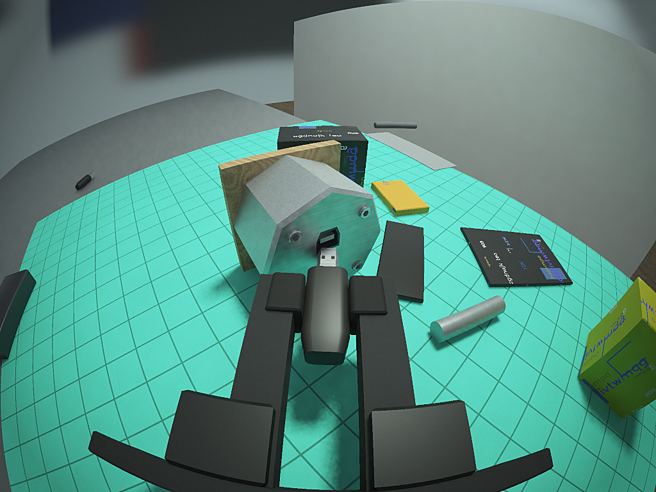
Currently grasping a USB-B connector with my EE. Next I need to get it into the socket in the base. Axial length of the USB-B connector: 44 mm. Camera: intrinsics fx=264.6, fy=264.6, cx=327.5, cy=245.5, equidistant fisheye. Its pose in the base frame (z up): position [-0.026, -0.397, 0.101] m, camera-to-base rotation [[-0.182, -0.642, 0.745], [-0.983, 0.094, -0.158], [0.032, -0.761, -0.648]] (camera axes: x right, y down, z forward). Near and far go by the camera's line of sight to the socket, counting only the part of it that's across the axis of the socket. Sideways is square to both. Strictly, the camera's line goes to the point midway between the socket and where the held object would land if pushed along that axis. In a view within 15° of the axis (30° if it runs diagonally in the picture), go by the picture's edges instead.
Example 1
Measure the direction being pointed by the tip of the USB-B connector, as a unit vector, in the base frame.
[0.98, -0.21, -0.02]

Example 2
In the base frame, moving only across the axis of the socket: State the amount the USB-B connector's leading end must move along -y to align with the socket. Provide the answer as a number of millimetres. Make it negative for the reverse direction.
1.2

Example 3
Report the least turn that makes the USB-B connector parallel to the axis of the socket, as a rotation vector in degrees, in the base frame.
[0, -1, 34]

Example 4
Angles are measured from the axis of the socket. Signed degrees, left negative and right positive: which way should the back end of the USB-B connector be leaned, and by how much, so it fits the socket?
+27°

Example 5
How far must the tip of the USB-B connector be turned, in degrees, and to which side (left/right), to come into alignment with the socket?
27 degrees, left

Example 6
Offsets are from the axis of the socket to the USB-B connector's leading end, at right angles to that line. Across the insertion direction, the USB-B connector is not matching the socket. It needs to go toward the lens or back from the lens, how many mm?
Toward the lens, 3.7 mm.

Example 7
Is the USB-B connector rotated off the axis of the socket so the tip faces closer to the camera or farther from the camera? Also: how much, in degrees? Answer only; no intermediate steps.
Farther, 21 deg
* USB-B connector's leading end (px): [328, 254]
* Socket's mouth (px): [328, 239]
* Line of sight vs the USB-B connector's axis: 41 deg
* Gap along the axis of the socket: 2.3 mm
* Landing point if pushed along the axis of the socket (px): [325, 251]
